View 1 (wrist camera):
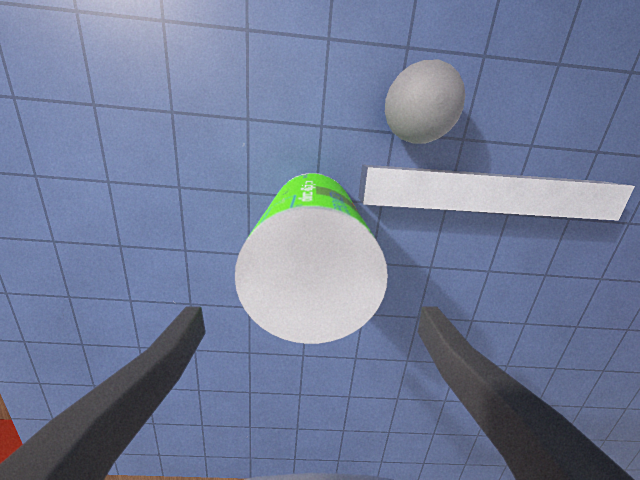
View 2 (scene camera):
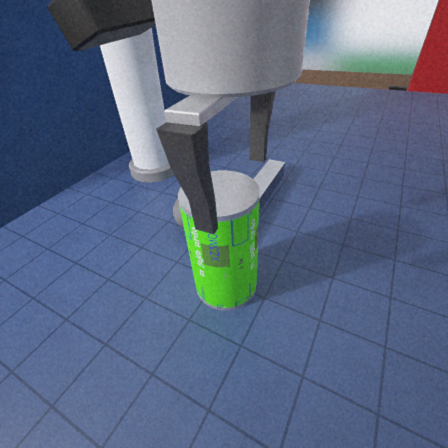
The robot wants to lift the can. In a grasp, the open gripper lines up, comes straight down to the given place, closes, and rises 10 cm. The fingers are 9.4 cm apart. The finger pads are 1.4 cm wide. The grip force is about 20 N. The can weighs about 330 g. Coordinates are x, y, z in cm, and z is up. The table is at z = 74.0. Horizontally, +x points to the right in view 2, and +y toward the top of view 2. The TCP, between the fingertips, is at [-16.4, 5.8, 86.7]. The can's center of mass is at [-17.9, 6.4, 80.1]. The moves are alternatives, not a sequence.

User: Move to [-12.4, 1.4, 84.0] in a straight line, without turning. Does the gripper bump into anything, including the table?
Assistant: No

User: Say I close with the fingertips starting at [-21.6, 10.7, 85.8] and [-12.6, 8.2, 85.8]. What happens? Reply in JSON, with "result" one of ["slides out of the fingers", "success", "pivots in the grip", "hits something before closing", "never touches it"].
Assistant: {"result": "slides out of the fingers"}

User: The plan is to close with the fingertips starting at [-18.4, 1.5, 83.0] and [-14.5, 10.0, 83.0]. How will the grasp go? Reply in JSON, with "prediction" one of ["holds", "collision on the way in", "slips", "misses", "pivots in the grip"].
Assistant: {"prediction": "holds"}

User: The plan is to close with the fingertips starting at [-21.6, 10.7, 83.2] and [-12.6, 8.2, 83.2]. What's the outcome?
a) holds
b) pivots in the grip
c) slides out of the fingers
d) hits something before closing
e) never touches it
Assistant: c

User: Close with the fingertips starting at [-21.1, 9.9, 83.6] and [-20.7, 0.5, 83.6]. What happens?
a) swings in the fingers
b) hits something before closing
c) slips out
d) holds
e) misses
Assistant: c

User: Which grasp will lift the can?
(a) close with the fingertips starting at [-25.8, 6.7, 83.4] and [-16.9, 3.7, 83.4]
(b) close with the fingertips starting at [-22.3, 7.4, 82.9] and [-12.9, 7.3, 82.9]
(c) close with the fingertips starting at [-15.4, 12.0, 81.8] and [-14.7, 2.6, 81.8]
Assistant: (b)

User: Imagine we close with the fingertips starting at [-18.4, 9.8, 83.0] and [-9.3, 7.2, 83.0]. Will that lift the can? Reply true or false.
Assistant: false

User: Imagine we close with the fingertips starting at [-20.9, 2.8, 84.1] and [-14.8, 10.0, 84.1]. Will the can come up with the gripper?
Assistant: Yes

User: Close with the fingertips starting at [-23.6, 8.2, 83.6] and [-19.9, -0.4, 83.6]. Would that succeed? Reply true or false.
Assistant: false

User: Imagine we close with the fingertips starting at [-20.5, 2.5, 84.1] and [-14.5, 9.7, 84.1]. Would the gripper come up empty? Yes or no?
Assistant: No

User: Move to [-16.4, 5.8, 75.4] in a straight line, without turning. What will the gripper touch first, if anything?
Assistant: The can

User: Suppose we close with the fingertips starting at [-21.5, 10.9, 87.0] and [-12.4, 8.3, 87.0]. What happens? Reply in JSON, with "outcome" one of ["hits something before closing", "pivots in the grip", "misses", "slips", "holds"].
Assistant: {"outcome": "misses"}

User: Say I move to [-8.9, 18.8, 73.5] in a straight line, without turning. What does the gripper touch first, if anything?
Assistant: The can

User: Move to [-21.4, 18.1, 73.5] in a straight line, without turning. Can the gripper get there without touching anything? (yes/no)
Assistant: no
